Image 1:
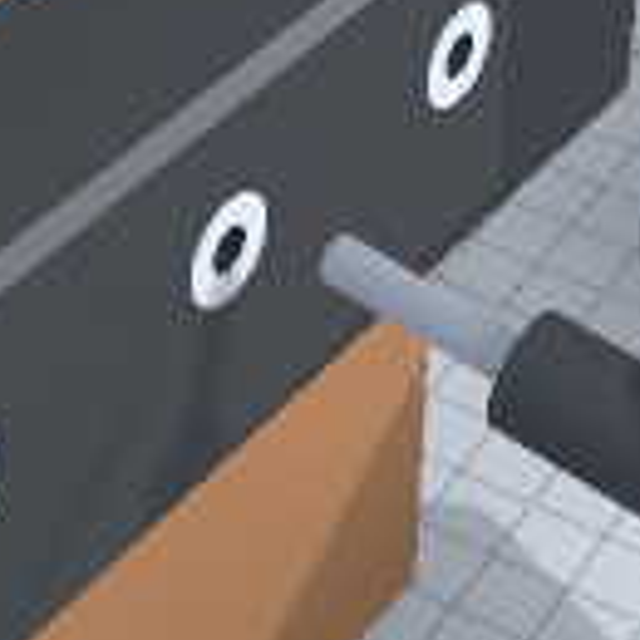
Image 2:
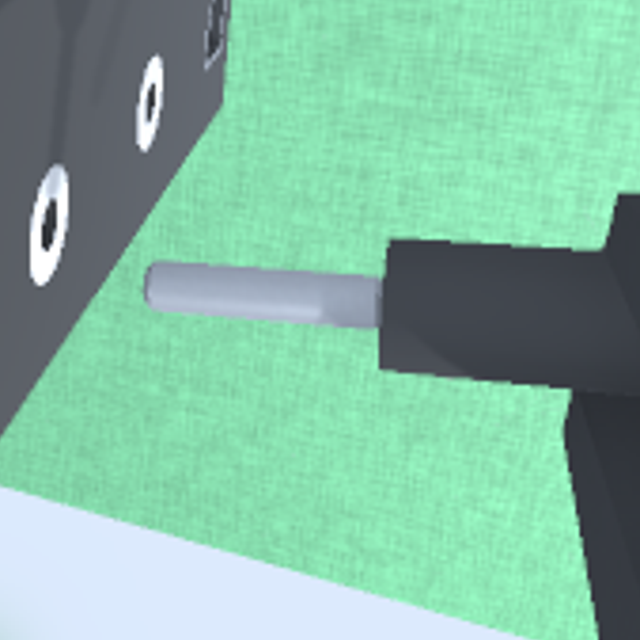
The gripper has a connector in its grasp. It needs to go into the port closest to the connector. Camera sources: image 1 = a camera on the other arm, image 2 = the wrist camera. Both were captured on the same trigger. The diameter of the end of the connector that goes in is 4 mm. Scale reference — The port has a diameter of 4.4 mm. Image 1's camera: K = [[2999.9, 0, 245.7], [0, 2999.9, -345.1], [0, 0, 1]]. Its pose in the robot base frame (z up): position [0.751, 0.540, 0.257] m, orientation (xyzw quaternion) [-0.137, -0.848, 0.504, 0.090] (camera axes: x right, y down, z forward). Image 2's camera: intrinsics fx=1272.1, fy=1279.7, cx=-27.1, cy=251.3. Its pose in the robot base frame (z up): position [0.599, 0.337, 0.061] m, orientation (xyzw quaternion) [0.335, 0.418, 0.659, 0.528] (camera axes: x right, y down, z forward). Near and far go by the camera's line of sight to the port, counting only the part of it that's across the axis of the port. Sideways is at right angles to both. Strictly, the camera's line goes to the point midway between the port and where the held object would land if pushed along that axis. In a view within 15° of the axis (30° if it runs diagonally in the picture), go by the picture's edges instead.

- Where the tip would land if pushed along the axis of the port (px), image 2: (42, 267)
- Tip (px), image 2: (147, 284)
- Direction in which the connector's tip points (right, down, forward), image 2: [-0.93, -0.07, 0.36]
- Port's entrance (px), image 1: (228, 249)
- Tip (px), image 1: (329, 253)
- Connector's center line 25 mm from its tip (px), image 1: (603, 415)
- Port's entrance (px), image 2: (49, 225)
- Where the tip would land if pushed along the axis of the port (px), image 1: (239, 209)
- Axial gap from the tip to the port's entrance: 8.7 mm
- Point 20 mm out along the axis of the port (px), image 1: (439, 355)
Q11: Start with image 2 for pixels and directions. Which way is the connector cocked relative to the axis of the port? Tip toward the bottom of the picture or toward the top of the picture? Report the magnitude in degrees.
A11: Down, 5°
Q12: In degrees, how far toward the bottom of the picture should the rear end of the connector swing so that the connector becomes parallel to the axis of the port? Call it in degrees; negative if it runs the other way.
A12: 5
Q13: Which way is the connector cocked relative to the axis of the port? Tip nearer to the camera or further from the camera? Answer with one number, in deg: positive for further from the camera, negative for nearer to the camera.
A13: 2
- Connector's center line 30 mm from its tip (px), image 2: (563, 318)
